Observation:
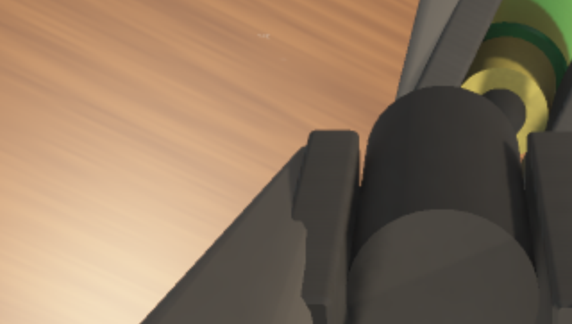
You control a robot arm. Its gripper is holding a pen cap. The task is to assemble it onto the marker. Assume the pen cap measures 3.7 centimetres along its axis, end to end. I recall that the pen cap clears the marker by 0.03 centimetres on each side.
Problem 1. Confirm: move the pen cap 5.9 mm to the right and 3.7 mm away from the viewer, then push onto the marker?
Not yet. Swing the pen cap's back end 6° to the left, pivoting on its leading end. Then make that move, and push it straight on.
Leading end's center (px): (442, 157)
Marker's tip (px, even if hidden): (495, 135)
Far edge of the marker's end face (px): (491, 150)
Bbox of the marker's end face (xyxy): [478, 119, 511, 150]
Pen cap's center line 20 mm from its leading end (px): (442, 225)
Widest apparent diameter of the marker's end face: 33 px
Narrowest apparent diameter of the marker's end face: 31 px
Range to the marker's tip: 19.8 cm
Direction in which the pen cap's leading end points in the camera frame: [0.06, -0.32, 0.94]
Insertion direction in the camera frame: [0.17, -0.28, 0.95]
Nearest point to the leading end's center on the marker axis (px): (481, 197)
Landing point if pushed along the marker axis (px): (461, 99)
